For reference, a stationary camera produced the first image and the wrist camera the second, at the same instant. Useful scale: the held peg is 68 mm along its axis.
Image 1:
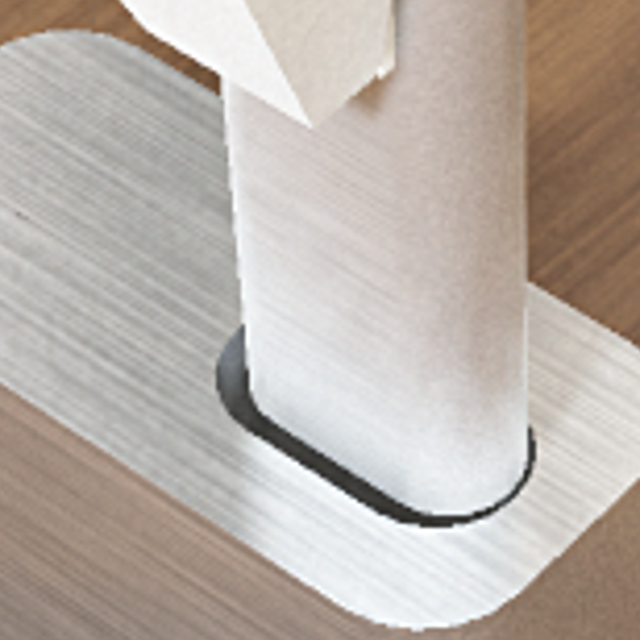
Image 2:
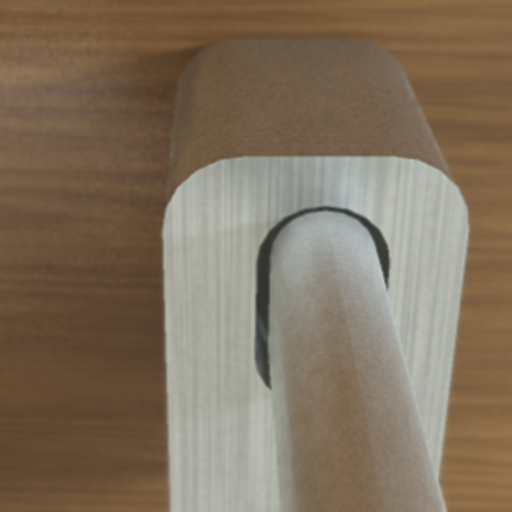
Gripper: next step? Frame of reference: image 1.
It's lined up and straight, so push it straight in.
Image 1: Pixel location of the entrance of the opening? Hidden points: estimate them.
(374, 412)
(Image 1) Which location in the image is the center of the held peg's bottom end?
(387, 417)
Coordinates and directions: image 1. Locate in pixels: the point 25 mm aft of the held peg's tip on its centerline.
(373, 149)
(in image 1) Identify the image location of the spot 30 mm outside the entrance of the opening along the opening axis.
(357, 85)
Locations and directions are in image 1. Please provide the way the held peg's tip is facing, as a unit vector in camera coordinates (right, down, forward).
[0.02, 0.54, 0.84]
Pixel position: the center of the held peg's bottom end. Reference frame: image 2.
(320, 303)
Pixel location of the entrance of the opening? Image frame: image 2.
(320, 311)
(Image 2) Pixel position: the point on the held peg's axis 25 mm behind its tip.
(350, 487)
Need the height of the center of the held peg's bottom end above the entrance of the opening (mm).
0.2 mm
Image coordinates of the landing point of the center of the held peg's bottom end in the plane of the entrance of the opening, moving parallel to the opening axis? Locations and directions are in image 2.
(320, 302)
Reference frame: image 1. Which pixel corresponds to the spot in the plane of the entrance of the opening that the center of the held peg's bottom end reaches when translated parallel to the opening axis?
(387, 419)
